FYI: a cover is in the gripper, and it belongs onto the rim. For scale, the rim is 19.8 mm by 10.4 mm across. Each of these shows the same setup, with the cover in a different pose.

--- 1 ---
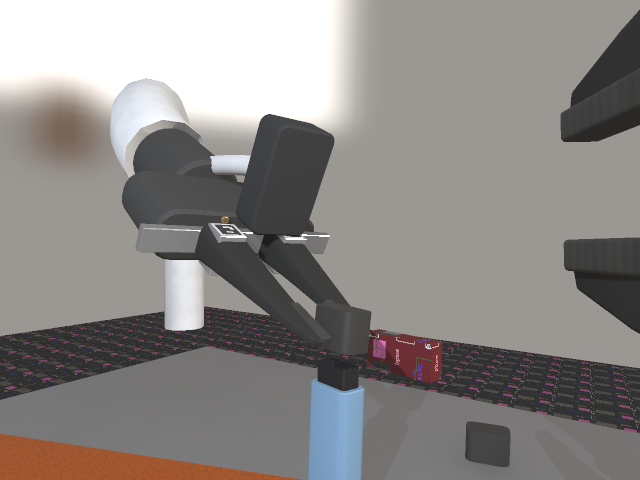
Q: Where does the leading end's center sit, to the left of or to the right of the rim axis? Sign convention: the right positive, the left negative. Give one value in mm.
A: 0.4

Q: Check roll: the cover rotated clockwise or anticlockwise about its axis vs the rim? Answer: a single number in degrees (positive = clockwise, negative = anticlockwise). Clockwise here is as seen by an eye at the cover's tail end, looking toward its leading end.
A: 0

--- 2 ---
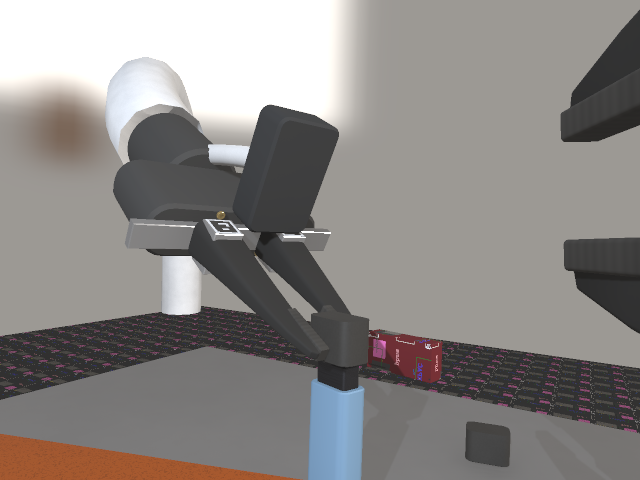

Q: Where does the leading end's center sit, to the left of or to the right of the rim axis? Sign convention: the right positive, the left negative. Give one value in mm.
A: -0.1

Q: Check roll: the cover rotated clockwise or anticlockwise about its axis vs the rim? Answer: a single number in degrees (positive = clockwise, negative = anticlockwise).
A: 0

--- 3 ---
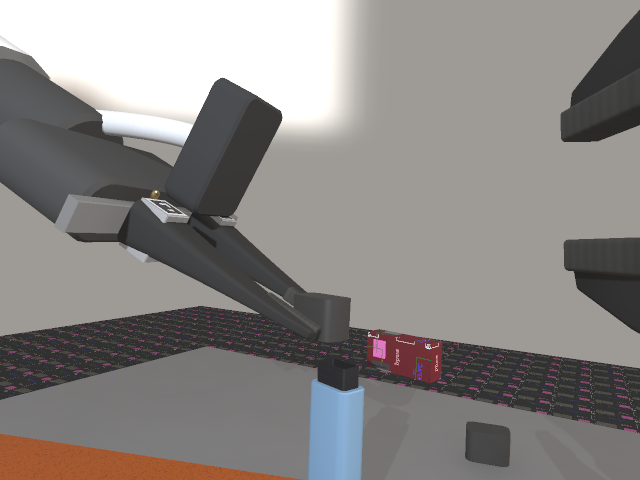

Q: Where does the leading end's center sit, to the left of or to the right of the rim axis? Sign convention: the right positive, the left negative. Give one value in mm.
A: -9.2

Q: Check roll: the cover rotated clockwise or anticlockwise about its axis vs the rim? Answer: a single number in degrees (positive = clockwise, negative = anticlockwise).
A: -6

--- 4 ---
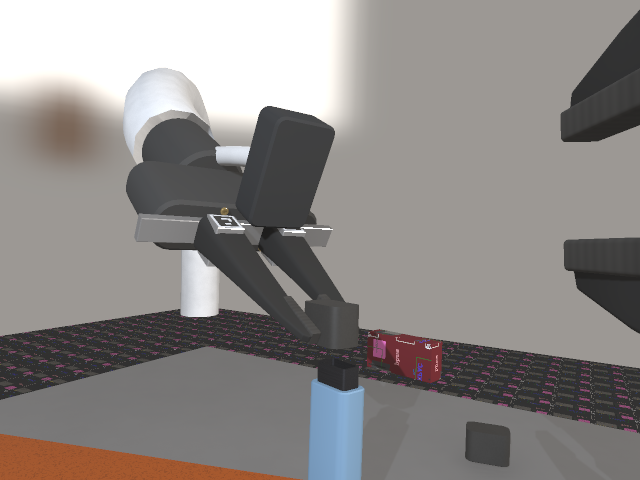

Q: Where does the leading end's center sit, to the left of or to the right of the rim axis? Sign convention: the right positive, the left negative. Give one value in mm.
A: -4.1

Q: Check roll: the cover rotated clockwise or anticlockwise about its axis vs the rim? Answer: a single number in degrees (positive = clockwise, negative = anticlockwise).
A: 3

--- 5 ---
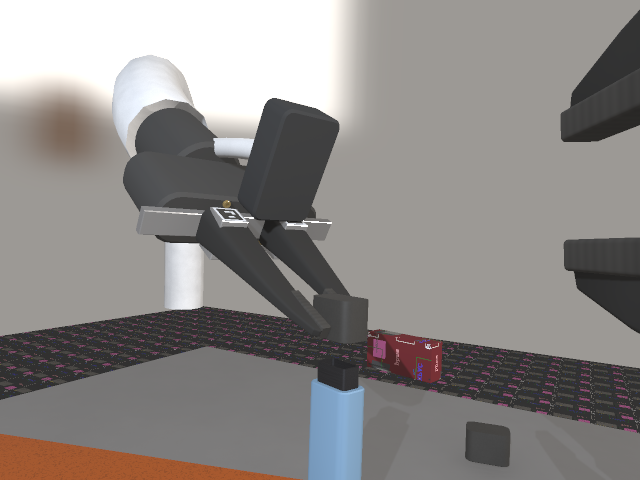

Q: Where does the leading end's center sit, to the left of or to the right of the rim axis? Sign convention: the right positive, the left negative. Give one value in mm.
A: 0.0

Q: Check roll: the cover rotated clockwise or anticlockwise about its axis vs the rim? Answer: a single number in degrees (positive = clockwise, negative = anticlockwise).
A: 0

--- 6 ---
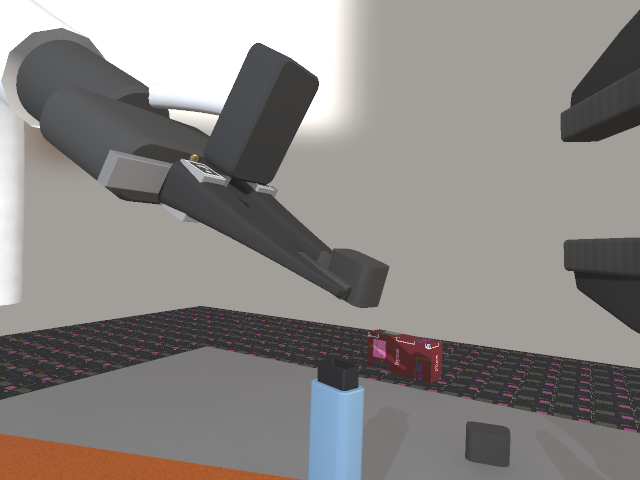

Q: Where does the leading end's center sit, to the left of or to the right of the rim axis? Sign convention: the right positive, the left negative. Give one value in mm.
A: 4.6

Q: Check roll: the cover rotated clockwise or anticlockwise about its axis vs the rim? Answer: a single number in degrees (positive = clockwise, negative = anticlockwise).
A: -2

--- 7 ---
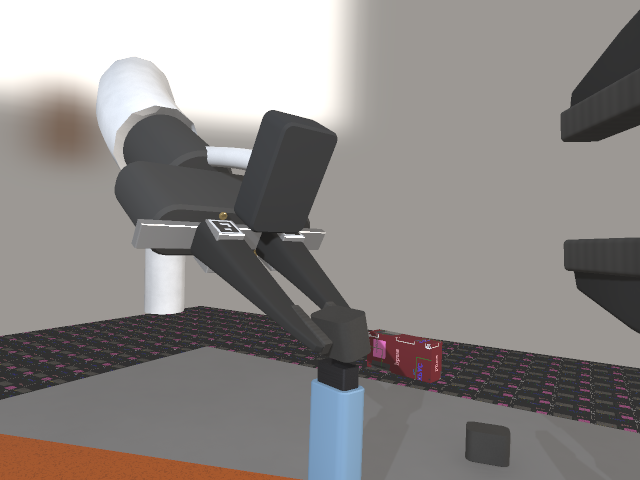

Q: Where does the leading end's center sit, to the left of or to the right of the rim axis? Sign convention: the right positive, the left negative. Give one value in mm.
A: 2.4

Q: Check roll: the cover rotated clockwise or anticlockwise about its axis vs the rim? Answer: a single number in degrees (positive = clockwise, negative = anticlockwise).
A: 1
